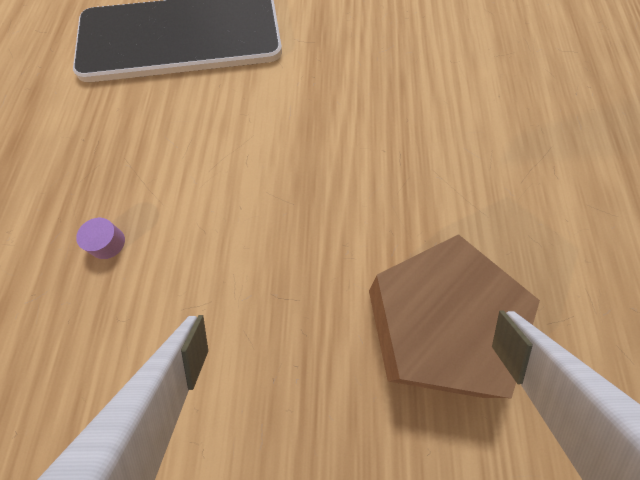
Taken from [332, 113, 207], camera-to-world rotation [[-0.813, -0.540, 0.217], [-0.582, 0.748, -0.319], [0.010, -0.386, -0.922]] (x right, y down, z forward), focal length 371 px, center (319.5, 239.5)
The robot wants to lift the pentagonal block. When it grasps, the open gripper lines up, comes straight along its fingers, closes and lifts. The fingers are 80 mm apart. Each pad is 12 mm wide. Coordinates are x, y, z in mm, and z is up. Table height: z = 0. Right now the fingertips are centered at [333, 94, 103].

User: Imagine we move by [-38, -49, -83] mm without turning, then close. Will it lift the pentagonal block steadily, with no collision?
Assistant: Yes.
